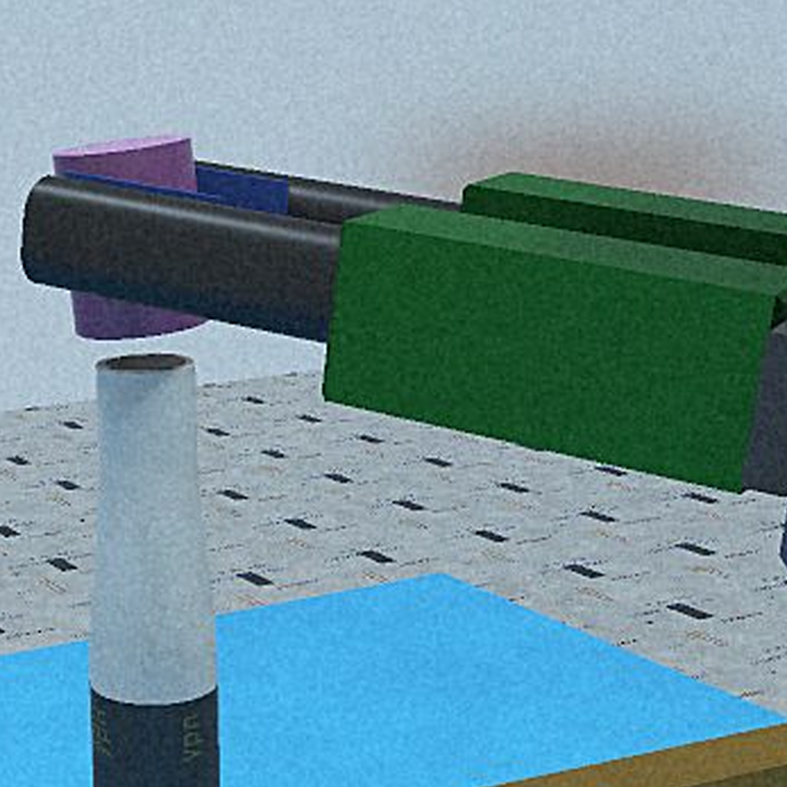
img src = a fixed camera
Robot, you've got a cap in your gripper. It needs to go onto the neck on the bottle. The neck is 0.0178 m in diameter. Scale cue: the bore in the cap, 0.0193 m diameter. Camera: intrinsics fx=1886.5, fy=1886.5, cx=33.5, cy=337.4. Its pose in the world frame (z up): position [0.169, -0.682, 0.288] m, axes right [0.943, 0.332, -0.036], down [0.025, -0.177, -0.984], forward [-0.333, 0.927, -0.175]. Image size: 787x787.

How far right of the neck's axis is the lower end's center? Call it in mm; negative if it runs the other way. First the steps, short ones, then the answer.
Lower end at (144, 325), neck at (145, 361)
Gap along the axis ≈ 7.3 mm
Pushed straight on, it lands at (145, 366)
Its miss has a component of 0.6 px left
Scale that way ≈ 5.65 px/mm
Offset = 0.6 / 5.65 = 0.1 mm
Answer: -0.1
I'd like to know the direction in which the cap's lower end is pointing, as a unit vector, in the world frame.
[0.09, 0.03, -1.00]
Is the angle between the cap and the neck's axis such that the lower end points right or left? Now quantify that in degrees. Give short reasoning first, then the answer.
Lower end at (144, 325)
30 mm back along its center line: (122, 155)
If it were straight, that would be at (139, 154)
The difference has a component of 16.8 px left
At about 5.79 px/mm, that's 16.8 / 5.79 = 2.9 mm
Its back end leans asin(2.9 / 30) = 6° that way, so its lower end points right
Answer: 6° right
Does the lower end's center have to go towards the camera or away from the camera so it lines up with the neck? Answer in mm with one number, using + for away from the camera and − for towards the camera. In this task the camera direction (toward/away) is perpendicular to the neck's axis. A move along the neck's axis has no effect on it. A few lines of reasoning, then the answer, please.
Lower end at (144, 325), neck at (145, 361)
Gap along the axis ≈ 7.3 mm
Pushed straight on, it lands at (145, 366)
Its miss has a component of 4.3 px towards the camera
Scale that way ≈ 1.07 px/mm
Offset = 4.3 / 1.07 = 4.0 mm
Answer: +4.0
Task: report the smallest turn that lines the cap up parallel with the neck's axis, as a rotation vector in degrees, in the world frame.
[-2, 5, 0]
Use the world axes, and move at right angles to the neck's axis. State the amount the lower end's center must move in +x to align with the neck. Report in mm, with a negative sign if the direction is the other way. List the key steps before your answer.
Move right ≈ 0.1 mm, along [0.96, 0.28, 0.00]
Move away from the camera ≈ 4.0 mm, along [-0.28, 0.96, 0.00]
x: 0.1 × 0.96 + 4.0 × -0.28 = -1.0 mm
Answer: -1.0
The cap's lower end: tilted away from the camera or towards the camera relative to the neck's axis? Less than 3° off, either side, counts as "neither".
neither
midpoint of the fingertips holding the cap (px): (98, 215)
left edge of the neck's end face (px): (95, 363)
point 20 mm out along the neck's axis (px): (142, 250)
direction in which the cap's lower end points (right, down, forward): [0.13, 0.98, 0.17]
